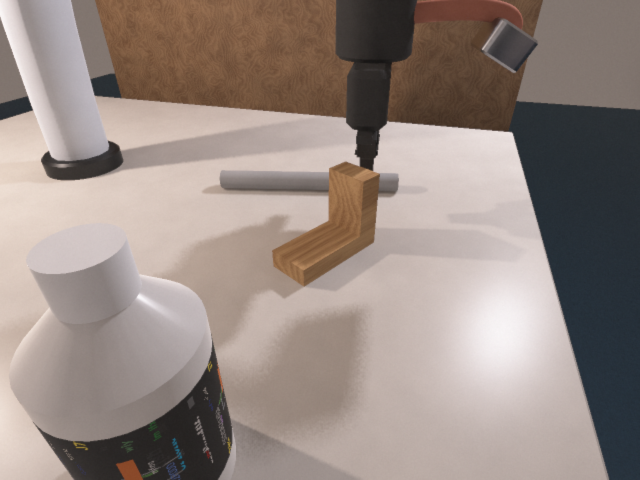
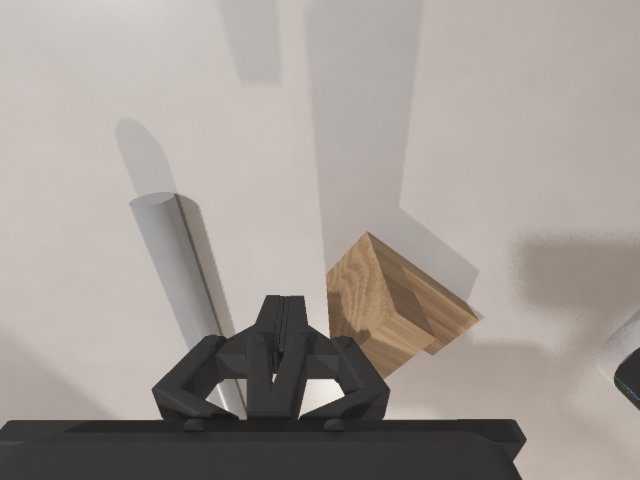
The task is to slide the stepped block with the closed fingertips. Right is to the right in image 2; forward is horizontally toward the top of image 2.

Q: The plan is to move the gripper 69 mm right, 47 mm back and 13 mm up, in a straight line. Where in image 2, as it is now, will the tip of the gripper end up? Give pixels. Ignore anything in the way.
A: (435, 398)

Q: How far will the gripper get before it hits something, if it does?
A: About 7 mm

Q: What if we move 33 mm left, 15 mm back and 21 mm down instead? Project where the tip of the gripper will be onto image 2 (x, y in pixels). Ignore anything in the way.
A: (226, 303)

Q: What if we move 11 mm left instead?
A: (260, 306)
